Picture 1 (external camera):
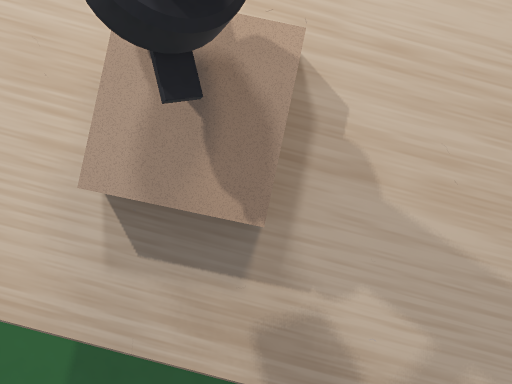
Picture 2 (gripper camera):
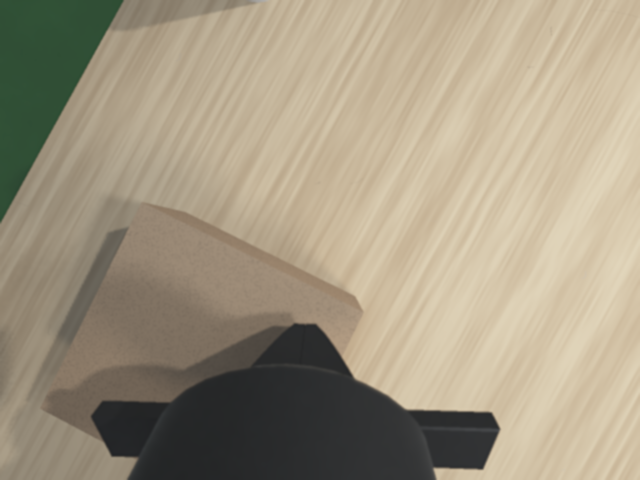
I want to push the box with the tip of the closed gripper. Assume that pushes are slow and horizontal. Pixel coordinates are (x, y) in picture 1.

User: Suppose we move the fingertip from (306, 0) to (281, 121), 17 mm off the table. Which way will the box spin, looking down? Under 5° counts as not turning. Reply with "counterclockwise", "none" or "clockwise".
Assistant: clockwise
